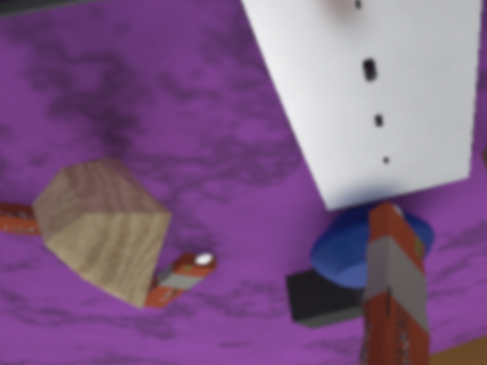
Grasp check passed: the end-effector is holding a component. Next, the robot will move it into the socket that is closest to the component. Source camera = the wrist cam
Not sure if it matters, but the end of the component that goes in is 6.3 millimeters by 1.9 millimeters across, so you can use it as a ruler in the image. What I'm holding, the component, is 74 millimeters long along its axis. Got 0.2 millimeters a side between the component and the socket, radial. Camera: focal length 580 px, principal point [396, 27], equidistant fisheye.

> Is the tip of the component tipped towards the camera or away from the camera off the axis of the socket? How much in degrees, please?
Away, 33 degrees
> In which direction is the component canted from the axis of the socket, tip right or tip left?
Right
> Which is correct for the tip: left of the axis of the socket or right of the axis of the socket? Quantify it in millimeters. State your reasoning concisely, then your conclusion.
Tip at [397, 209], socket at [379, 121]
Gap along the axis ≈ 26.9 mm
Pushed straight in, it lands at [375, 120]
Its miss has a component of 3.7 px left
Scale that way ≈ 3.7 px/mm
Offset = 3.7 / 3.7 = 1.0 mm
Answer: Left, 1.0 mm
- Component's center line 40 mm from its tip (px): [397, 327]
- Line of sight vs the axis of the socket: 58 degrees
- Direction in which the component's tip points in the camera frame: [0.00, -0.30, 0.96]
